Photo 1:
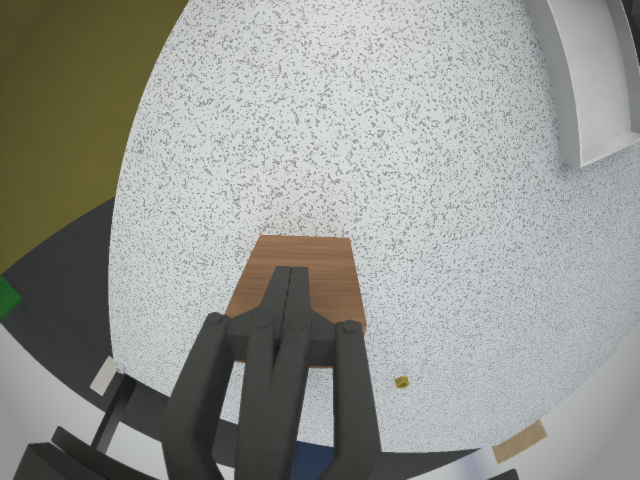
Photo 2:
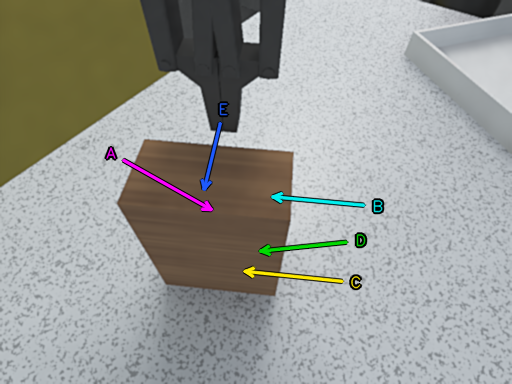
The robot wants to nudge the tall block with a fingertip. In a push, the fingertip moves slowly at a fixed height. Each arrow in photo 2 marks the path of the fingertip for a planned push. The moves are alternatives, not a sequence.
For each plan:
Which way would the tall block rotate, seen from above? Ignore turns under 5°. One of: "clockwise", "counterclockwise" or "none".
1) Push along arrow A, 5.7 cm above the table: none
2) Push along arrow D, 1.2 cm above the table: none
